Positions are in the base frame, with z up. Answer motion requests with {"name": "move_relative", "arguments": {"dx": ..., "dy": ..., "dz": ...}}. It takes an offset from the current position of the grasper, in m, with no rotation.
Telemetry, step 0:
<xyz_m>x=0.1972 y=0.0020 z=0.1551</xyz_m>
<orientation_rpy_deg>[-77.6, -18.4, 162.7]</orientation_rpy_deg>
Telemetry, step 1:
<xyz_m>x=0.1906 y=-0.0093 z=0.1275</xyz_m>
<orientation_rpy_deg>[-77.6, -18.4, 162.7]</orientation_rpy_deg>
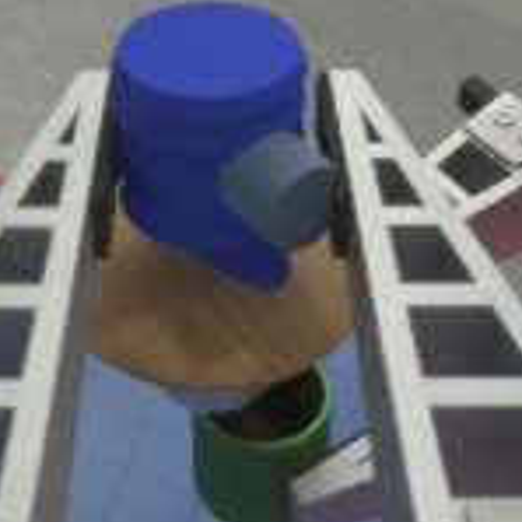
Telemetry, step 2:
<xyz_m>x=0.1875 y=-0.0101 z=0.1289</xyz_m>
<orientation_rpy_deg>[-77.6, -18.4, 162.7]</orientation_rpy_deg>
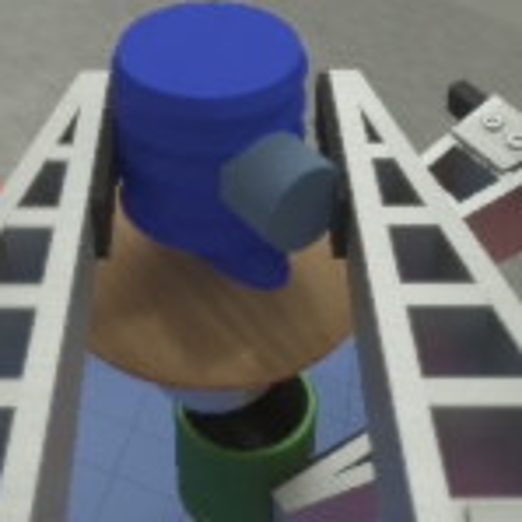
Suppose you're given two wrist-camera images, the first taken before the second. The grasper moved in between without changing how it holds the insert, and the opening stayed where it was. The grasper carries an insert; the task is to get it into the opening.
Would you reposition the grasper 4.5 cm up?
{"name": "move_relative", "arguments": {"dx": 0.0000, "dy": 0.0000, "dz": 0.0450}}

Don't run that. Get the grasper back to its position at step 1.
{"name": "move_relative", "arguments": {"dx": 0.0031, "dy": 0.0008, "dz": -0.0014}}

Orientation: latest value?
[-77.6, -18.4, 162.7]
